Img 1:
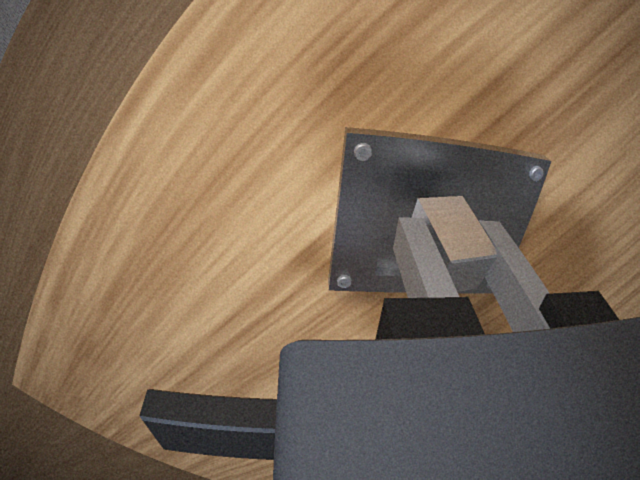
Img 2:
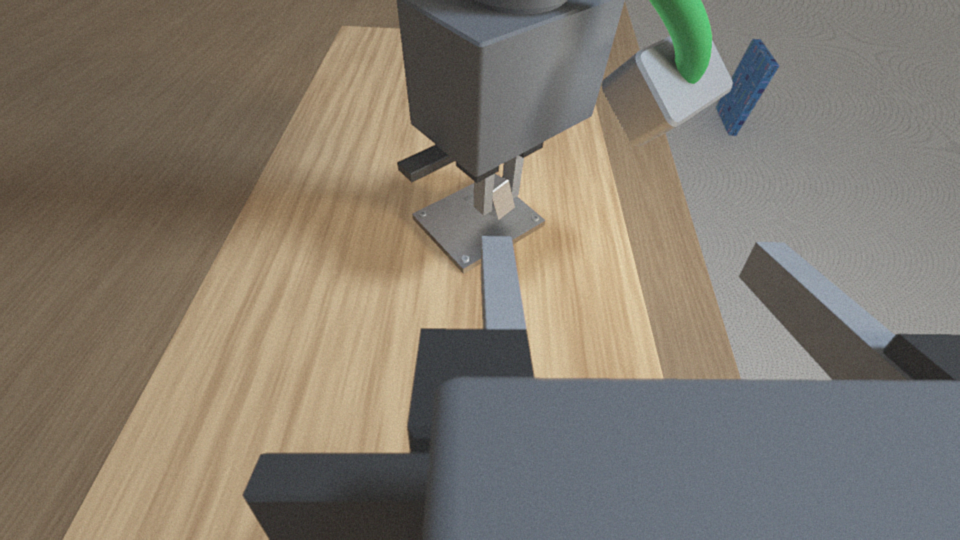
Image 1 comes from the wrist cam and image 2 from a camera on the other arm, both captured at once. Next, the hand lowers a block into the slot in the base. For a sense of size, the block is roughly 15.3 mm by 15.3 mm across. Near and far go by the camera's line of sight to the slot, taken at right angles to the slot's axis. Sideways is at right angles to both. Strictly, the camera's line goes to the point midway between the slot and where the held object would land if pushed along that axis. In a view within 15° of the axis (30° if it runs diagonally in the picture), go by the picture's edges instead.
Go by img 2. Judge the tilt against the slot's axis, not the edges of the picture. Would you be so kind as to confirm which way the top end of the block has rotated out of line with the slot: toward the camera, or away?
Away
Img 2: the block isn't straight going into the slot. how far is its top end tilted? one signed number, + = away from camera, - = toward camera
+3°
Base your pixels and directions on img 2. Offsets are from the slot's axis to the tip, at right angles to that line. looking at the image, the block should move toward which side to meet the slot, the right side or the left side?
the left side
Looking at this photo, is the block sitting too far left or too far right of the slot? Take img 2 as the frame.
It's sitting too far right.
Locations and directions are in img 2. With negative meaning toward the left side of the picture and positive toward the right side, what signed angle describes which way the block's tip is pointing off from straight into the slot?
+16°
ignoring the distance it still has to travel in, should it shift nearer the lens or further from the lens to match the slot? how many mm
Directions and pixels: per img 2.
further from the lens, 20 mm
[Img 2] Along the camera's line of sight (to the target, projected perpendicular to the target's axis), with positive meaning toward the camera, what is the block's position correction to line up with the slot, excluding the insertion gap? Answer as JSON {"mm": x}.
{"mm": -20}
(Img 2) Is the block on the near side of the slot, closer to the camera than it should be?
Yes
